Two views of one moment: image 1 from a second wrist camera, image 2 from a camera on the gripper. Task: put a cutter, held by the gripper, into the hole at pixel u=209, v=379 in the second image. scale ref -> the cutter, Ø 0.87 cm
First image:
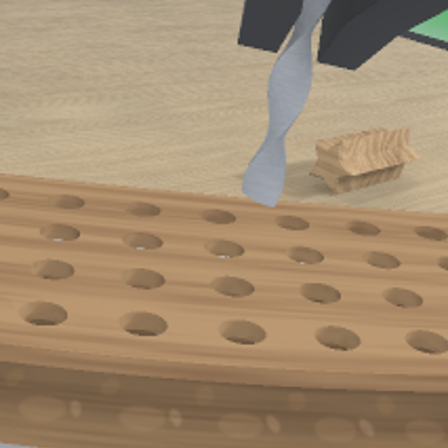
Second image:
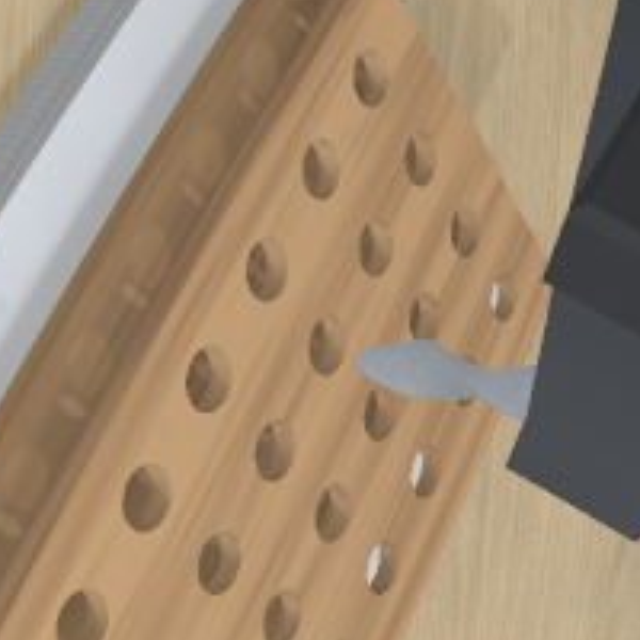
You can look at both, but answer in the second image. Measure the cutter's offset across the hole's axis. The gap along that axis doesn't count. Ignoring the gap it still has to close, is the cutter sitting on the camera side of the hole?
Yes
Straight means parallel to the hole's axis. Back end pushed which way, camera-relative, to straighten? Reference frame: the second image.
Away from the camera.
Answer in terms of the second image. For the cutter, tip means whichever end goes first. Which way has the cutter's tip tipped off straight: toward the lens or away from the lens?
Away from the lens, by 5°.
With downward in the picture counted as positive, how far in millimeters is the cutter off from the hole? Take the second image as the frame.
-7 mm
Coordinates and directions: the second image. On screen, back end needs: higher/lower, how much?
Higher, 4°
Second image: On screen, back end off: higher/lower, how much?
Lower, 4°
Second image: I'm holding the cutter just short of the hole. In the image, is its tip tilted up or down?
Up
